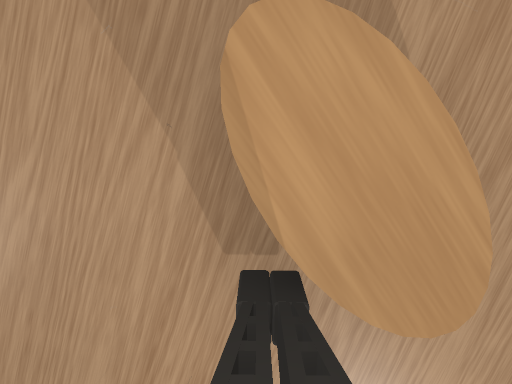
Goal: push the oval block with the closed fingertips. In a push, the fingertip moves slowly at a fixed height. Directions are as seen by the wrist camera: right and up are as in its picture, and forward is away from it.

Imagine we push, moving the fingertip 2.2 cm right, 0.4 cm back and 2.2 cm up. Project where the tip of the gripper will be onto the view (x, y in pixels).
(334, 227)

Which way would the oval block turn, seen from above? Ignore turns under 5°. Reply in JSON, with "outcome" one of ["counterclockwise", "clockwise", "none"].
{"outcome": "counterclockwise"}

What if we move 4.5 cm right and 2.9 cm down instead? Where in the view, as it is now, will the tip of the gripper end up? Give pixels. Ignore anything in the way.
(398, 372)
